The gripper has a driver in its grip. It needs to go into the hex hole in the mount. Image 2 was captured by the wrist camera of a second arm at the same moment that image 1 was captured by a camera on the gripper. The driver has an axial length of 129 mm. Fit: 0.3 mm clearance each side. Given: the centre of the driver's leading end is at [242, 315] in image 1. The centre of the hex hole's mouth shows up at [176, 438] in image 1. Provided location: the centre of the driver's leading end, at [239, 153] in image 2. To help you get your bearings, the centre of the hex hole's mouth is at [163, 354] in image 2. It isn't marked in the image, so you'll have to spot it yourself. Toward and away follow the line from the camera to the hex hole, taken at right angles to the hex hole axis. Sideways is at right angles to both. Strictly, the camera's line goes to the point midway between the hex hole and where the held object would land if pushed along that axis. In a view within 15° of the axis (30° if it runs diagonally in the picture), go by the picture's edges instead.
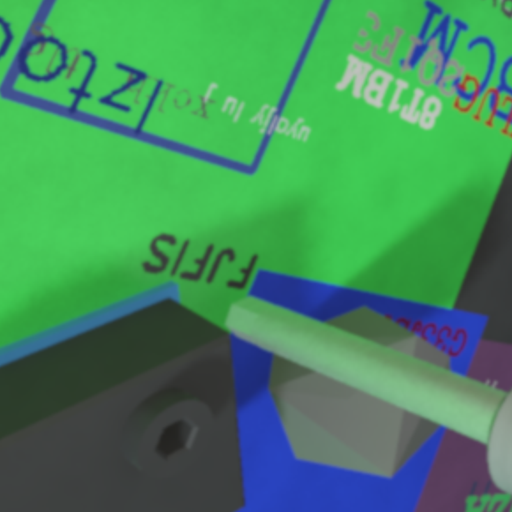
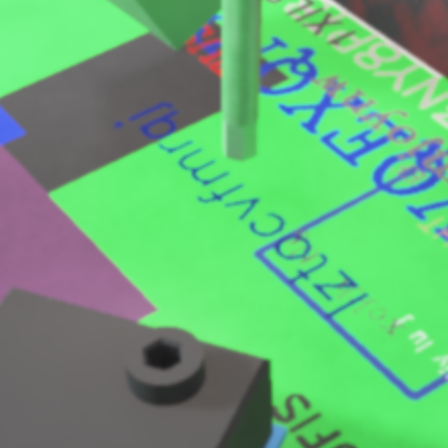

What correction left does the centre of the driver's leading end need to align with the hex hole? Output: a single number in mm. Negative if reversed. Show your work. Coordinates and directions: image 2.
Tip at [239, 153], hex hole at [163, 354]
Gap along the axis ≈ 27.6 mm
Pushed straight in, it lands at [243, 241]
Its miss has a component of 88.7 px right
Scale that way ≈ 4.03 px/mm
Offset = 88.7 / 4.03 = 22.0 mm
So: 22.0

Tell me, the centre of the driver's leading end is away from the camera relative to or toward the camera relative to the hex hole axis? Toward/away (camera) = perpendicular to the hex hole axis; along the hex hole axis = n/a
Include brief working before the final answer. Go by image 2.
Image 2: tip at [239, 153], hex hole at [163, 354]
Image 1: tip at [242, 315], hex hole at [176, 438]
Let g be the gap along the axis, d the offset away from image 2's camera, and s the offset to the right in image 2
s ≈ 22.0 mm
In image 2 it looks 44.9 mm out along the axis: 0.68 g + 0.73 d - 0.04 s = 44.9
In image 1 it looks -6.4 mm out along the axis: 0.68 g - 0.73 d + 0.07 s = -6.4
Solving: g = 27.8 mm, d = 36.8 mm
So: Away

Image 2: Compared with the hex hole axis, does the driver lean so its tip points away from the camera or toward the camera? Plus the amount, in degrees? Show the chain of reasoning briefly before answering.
Tip at [239, 153]
30 mm back along its center line: [241, 34]
If it were straight, that would be at [235, 40]
The difference has a component of 6.9 px away from the camera
At about 2.64 px/mm, that's 6.9 / 2.64 = 2.6 mm
Its tail end leans asin(2.6 / 30) = 5° that way, so its tip points toward the camera
So: Toward, 5°

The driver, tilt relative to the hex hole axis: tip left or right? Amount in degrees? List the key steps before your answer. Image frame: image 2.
Tip at [239, 153]
30 mm back along its center line: [241, 34]
If it were straight, that would be at [235, 40]
The difference has a component of 7.4 px right
At about 4.59 px/mm, that's 7.4 / 4.59 = 1.6 mm
Its tail end leans asin(1.6 / 30) = 3° that way, so its tip points left
So: Left, 3°
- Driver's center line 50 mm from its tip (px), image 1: [401, 379]
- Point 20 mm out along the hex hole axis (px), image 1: [224, 473]
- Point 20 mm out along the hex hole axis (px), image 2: [155, 294]
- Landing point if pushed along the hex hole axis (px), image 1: [171, 275]
